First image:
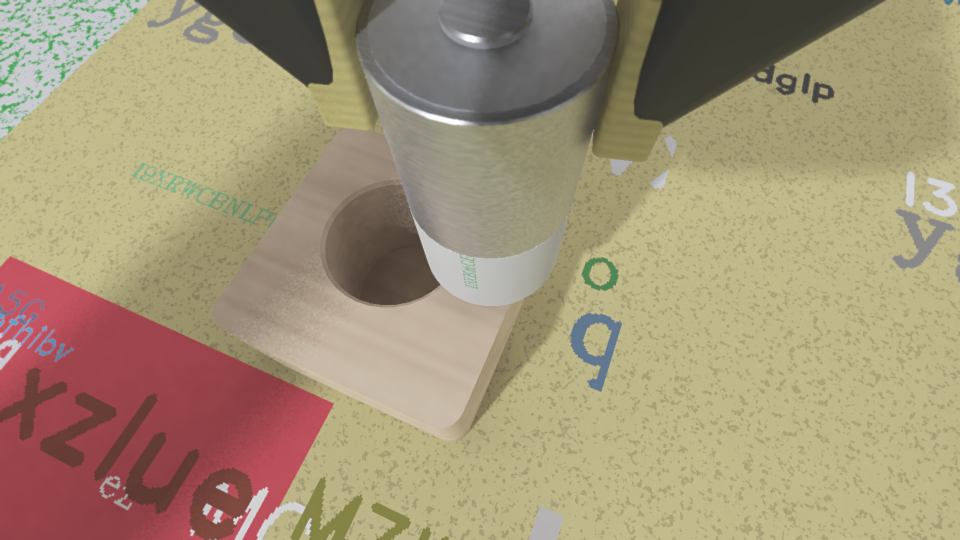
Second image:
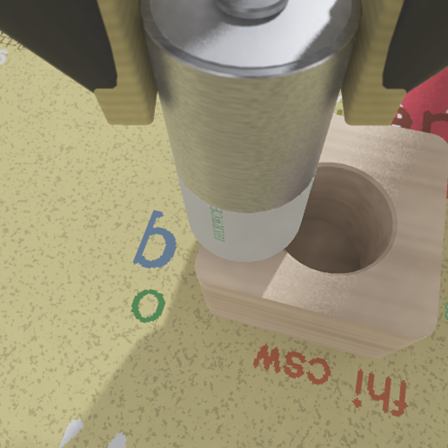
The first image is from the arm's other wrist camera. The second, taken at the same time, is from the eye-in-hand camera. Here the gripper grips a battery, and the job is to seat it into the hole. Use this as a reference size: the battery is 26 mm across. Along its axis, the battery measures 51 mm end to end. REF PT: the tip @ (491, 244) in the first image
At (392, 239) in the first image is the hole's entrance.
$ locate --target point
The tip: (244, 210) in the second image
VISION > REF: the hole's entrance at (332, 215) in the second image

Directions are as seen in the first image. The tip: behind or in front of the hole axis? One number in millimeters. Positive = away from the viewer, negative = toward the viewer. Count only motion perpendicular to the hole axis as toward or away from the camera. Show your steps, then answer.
The first image: tip at (491, 244), hole at (392, 239)
The second image: tip at (244, 210), hole at (332, 215)
Let g be the gap along the axis, d the offset away from the first image's camera, and s the offset to the right in the first image
s ≈ 19.4 mm
In the first image it looks -7.6 mm out along the axis: 0.51 g + 0.84 d - 0.17 s = -7.6
In the second image it looks -6.2 mm out along the axis: 0.5 g - 0.62 d - 0.61 s = -6.2
Solving: g = 2.8 mm, d = -6.8 mm
Answer: -6.8

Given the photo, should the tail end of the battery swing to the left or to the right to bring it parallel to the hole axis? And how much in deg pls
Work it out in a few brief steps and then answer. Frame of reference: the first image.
Tip at (491, 244)
50 mm back along its center line: (486, 17)
If it were straight, that would be at (497, 8)
The difference has a component of 13.3 px to the left
At about 10.03 px/mm, that's 13.3 / 10.03 = 1.3 mm
Its tail end leans asin(1.3 / 50) = 1° that way, so its tip points to the right
Answer: right, 1°

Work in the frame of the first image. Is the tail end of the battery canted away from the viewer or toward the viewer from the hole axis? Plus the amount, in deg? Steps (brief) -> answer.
Tip at (491, 244)
50 mm back along its center line: (486, 17)
If it were straight, that would be at (497, 8)
The difference has a component of 7.4 px toward the viewer
At about 7.02 px/mm, that's 7.4 / 7.02 = 1.1 mm
Its tail end leans asin(1.1 / 50) = 1° that way, so its tip points away from the viewer
Answer: toward, 1°

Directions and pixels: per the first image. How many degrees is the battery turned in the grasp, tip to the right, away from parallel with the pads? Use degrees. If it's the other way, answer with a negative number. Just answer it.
1

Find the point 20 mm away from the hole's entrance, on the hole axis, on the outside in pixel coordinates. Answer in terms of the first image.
(370, 182)

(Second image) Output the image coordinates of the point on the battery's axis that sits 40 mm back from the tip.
(248, 66)

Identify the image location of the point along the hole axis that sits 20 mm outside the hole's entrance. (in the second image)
(353, 166)

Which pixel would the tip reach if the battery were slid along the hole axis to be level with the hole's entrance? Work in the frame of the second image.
(244, 215)

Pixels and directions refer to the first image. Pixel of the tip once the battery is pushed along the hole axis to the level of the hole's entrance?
(491, 251)
